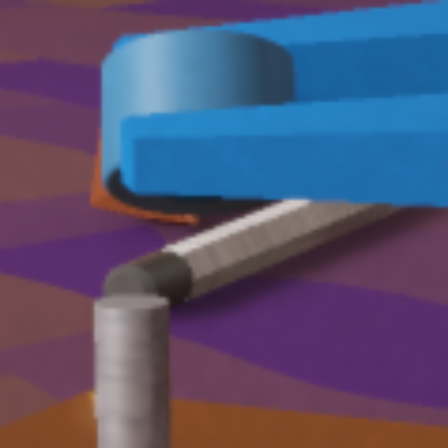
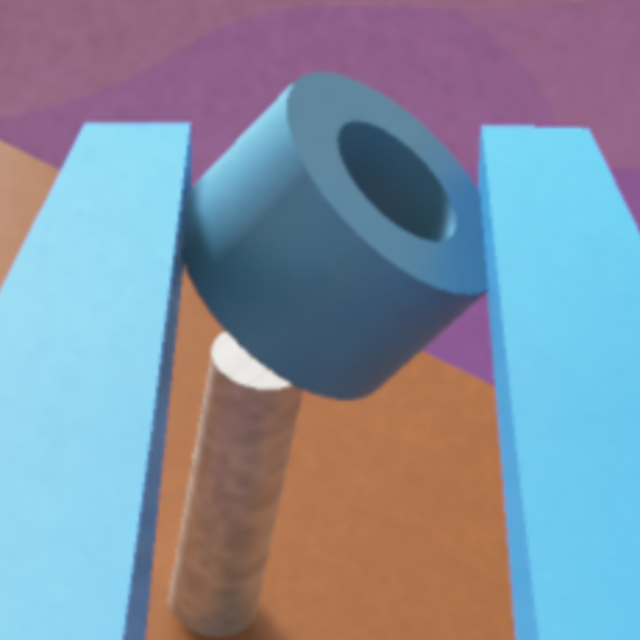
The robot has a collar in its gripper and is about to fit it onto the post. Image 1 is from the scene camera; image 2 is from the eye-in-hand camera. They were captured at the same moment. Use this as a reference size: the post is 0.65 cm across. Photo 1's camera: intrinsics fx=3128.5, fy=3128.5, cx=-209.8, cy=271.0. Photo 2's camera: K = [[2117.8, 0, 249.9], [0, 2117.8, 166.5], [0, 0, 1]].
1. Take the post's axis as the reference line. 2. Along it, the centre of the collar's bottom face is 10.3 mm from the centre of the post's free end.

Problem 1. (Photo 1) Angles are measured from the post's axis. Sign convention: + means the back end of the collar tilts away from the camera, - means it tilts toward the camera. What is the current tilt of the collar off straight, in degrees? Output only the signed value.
+30
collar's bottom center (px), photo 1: (200, 183)
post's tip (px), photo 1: (131, 302)
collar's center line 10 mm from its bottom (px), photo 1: (197, 77)
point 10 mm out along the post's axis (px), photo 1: (128, 189)
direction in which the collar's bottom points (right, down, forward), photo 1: [-0.02, 0.95, -0.33]
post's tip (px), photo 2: (260, 356)
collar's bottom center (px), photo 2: (282, 291)
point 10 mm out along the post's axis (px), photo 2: (283, 237)
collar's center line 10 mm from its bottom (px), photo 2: (387, 190)
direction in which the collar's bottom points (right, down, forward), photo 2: [-0.62, 0.63, 0.47]
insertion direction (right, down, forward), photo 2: [-0.15, 0.82, 0.56]
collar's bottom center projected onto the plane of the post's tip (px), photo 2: (257, 416)
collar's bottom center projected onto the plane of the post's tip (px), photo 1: (202, 300)
